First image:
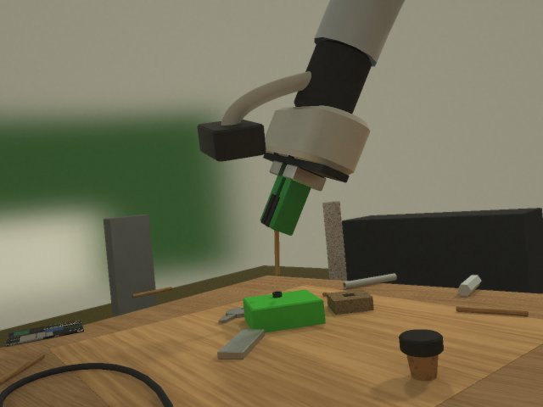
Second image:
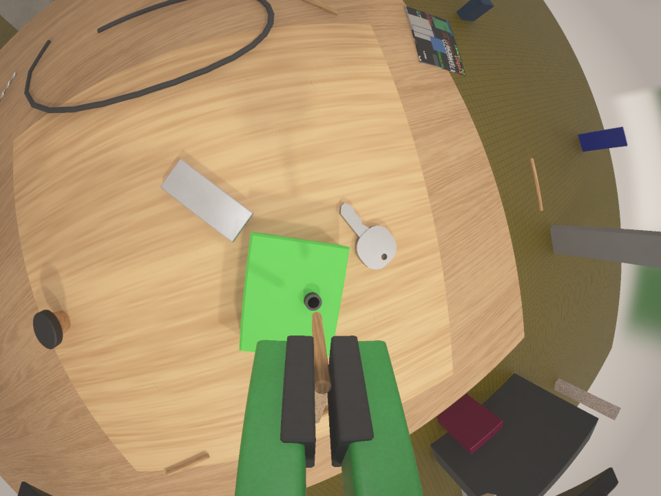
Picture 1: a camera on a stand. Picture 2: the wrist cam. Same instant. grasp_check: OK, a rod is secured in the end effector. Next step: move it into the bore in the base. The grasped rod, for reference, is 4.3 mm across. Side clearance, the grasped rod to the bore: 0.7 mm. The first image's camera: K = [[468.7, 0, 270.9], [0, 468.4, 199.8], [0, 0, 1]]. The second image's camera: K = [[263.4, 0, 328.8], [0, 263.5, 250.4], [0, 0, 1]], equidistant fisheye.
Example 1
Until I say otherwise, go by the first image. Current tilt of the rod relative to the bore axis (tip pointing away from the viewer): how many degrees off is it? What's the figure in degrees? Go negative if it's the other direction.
10
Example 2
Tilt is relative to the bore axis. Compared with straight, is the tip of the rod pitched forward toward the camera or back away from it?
The tip is pitched back away from the camera.
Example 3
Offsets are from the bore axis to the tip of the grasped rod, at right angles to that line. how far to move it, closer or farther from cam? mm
farther, 1.4 mm
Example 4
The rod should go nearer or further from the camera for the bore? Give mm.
Further, 1.4 mm.
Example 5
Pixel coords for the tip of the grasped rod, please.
x=277, y=274
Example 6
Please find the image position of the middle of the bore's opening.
x=277, y=292
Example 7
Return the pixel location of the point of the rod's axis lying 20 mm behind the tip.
x=277, y=252
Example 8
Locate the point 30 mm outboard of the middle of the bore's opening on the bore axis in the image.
x=273, y=258
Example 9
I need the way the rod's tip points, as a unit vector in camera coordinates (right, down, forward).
[0.02, 0.98, 0.18]
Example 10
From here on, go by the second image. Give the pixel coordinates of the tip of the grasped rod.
x=316, y=316
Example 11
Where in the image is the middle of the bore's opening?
x=313, y=302
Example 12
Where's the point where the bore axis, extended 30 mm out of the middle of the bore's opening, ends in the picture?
x=329, y=324
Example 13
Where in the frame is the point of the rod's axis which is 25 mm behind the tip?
x=318, y=341
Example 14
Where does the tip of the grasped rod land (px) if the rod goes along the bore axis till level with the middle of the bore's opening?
x=309, y=305
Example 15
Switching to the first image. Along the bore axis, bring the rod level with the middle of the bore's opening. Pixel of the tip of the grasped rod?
x=279, y=292
